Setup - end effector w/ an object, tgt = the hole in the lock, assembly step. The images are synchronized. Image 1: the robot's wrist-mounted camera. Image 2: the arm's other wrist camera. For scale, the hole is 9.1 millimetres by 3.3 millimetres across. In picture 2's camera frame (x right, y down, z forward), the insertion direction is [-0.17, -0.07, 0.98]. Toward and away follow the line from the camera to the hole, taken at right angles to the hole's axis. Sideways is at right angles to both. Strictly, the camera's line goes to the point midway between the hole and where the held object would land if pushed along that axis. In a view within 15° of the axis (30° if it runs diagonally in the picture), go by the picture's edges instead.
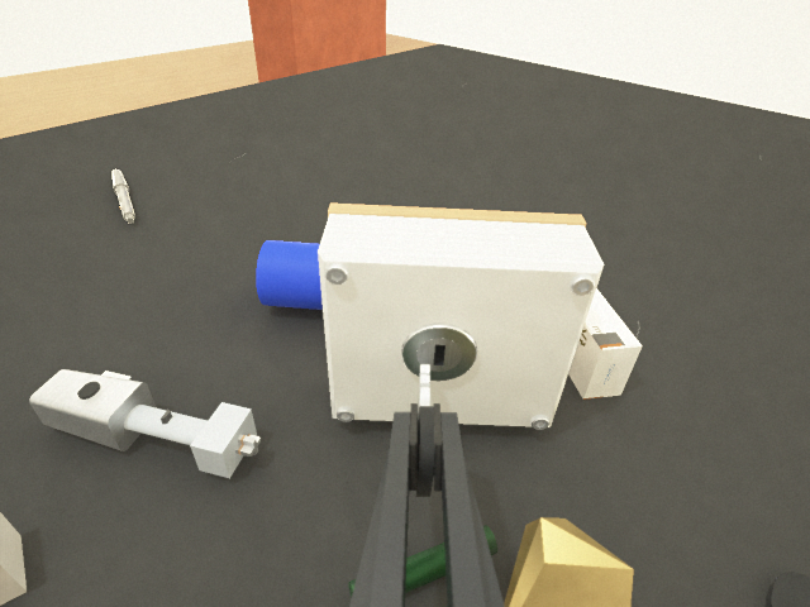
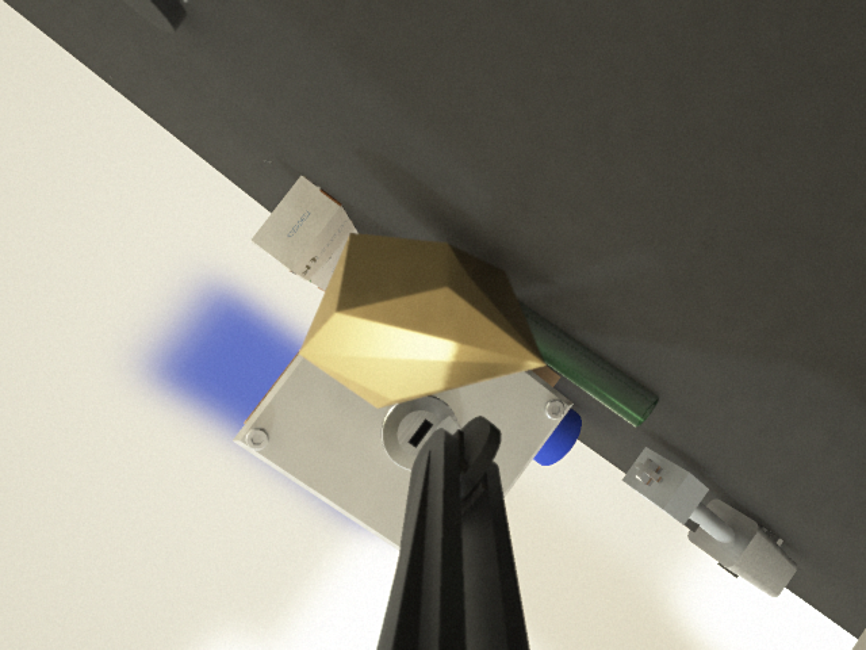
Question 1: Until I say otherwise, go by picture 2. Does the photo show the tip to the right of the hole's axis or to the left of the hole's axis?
Right

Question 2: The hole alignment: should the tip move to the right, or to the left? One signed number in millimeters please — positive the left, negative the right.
6.9
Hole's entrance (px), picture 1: x=439, y=355
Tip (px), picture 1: x=424, y=367
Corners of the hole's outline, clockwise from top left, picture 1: x=435, y=344, x=445, y=345, x=443, y=365, x=433, y=365
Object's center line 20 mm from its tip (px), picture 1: x=424, y=415
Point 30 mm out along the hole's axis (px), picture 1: x=442, y=431
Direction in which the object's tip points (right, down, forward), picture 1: [0.02, -0.62, 0.79]
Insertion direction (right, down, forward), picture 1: [0.02, -0.62, 0.79]
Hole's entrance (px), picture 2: x=420, y=433
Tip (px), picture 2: x=442, y=427
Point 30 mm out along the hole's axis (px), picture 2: x=436, y=463
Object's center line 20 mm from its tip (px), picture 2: x=455, y=444
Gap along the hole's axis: 0.2 mm
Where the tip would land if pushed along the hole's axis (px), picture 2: x=442, y=426
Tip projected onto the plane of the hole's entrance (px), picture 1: x=424, y=367

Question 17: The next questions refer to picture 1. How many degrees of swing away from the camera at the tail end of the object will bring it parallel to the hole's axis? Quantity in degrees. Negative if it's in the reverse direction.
0
